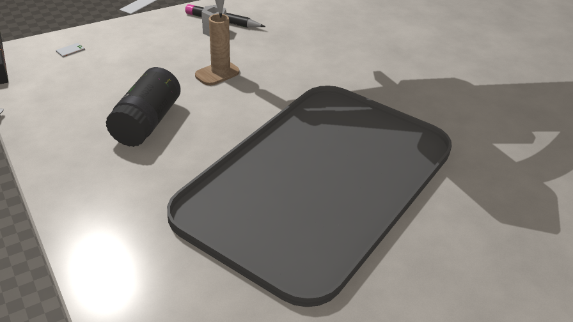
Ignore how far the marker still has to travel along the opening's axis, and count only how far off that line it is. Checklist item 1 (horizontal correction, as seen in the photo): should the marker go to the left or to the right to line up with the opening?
Left
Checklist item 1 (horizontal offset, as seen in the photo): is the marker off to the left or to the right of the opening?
Right
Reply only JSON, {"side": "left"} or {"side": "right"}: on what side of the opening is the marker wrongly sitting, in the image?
{"side": "right"}
